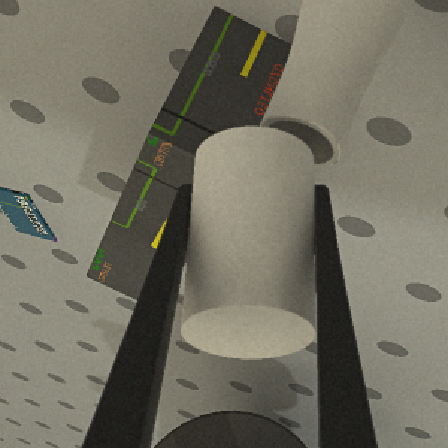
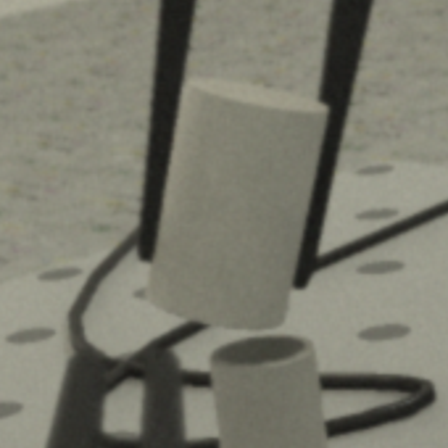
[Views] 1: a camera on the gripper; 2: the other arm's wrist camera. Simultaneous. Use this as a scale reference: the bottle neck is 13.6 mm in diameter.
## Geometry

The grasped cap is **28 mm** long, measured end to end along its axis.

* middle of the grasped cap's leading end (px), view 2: (214, 309)
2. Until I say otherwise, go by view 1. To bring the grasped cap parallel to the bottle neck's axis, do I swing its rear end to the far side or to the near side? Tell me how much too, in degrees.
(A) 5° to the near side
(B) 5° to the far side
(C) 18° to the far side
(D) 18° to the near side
B
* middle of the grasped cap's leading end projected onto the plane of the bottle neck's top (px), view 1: (267, 129)
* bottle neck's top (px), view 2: (261, 350)
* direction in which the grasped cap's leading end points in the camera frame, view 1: [0.00, -0.80, 0.60]
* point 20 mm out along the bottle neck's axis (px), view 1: (255, 253)
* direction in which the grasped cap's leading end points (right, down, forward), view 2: [-0.19, 0.97, 0.16]
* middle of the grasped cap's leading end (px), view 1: (254, 159)
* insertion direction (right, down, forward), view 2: [0.12, 0.97, 0.20]
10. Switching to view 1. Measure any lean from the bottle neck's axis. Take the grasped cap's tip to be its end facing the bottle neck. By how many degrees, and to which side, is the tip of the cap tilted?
18° to the left
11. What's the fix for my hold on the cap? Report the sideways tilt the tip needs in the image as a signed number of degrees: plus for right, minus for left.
18°
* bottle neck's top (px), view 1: (299, 143)
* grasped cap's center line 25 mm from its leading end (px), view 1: (248, 312)
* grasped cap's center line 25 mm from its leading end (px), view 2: (253, 117)
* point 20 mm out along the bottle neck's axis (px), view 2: (242, 197)
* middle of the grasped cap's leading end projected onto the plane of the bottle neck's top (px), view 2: (220, 352)
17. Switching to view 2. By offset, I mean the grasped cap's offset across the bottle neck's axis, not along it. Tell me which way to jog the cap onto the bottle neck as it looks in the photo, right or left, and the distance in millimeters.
Right, 5 millimeters
